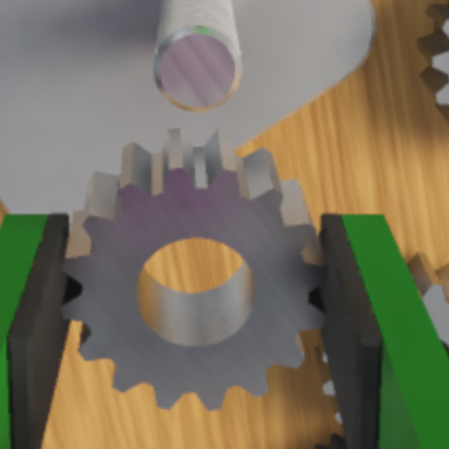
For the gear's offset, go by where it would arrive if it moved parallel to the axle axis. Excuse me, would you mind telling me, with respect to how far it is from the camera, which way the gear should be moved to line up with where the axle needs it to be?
Nearer the camera
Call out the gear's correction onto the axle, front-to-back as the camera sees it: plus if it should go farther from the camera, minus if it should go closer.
-20.9 mm
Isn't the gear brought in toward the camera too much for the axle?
No
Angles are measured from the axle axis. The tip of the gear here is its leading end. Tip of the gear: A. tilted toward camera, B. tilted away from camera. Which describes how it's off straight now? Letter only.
A
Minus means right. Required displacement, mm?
-0.6 mm
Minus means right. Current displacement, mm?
0.6 mm
